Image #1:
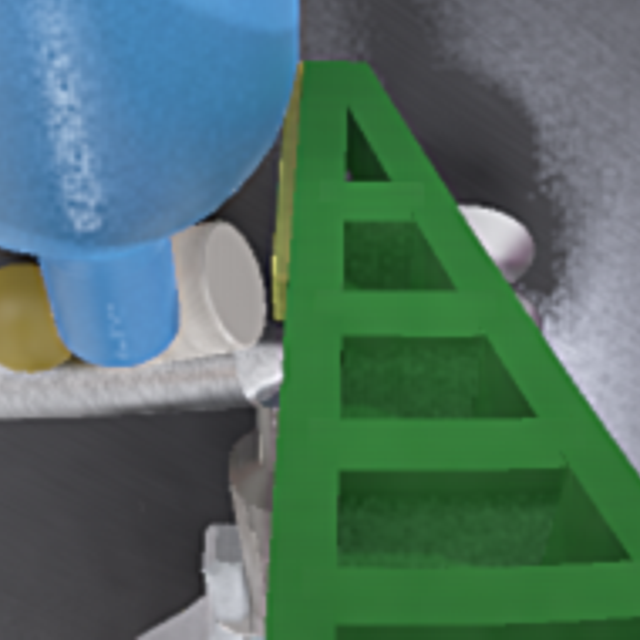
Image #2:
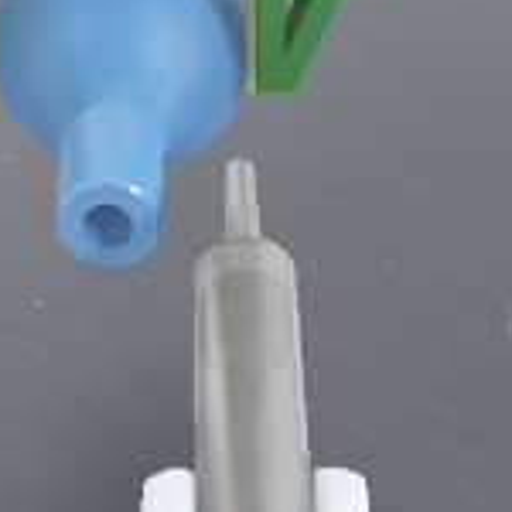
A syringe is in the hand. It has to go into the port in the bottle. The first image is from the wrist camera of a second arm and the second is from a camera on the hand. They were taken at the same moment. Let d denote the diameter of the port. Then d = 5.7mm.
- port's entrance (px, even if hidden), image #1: x=118, y=318
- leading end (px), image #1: x=273, y=395
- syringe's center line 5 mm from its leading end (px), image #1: x=275, y=417
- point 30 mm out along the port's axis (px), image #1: x=147, y=453
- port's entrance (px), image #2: x=107, y=226
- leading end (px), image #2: x=239, y=170
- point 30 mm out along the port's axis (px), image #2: x=96, y=406
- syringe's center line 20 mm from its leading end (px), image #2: x=245, y=291
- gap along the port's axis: 0.4 mm
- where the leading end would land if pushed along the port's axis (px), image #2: x=239, y=168
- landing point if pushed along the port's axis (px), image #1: x=273, y=393
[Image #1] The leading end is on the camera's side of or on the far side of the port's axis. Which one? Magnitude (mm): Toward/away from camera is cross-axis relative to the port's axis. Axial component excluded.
9.9 mm to the camera's side
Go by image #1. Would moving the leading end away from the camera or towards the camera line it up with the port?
away
